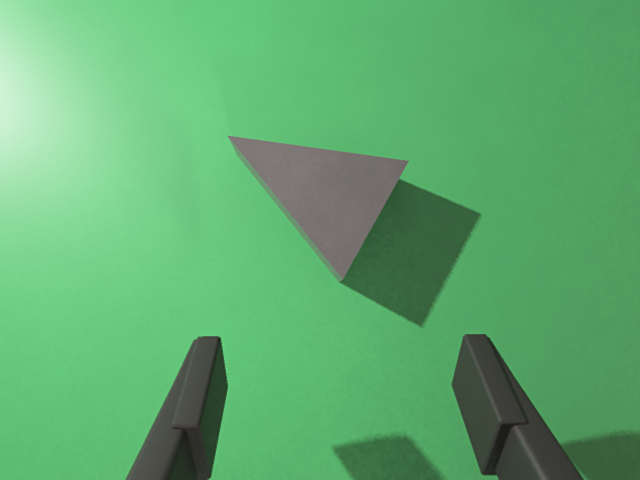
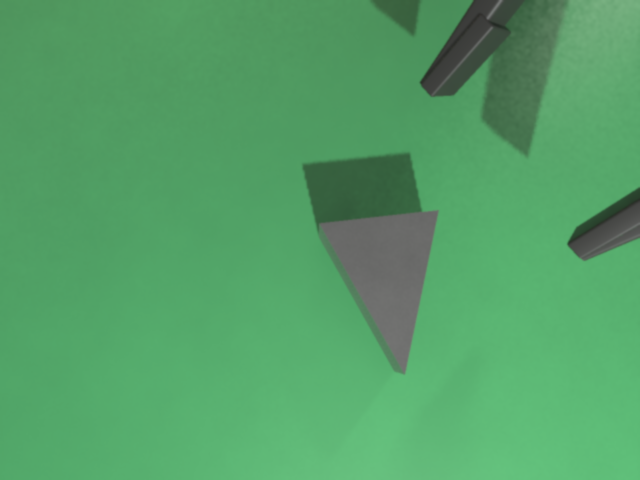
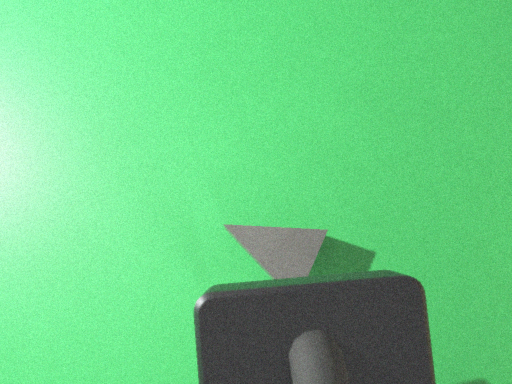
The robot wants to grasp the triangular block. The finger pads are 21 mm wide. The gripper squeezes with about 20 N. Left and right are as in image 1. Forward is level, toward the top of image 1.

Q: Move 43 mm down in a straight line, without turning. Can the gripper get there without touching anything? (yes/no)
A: no
